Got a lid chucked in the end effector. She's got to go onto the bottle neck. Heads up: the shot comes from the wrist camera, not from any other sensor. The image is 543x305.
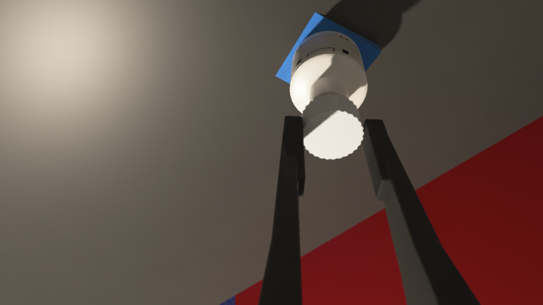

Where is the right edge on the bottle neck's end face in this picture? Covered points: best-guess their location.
[350, 107]
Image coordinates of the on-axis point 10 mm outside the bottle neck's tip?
[330, 122]
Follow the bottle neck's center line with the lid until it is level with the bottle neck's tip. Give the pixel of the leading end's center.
[329, 108]
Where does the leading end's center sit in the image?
[329, 119]
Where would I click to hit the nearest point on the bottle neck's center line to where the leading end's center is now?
[330, 120]
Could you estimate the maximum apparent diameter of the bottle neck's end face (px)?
41 px
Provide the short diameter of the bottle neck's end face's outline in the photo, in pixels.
34 px
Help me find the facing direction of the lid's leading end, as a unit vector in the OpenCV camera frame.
[0.04, -0.63, 0.78]
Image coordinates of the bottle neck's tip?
[329, 108]
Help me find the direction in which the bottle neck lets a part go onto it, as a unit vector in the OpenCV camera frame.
[0.09, -0.63, 0.77]
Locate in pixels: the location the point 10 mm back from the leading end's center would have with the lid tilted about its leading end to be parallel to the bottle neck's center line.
[330, 133]
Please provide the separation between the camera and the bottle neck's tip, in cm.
15.9 cm
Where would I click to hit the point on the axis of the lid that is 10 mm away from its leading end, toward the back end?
[331, 133]
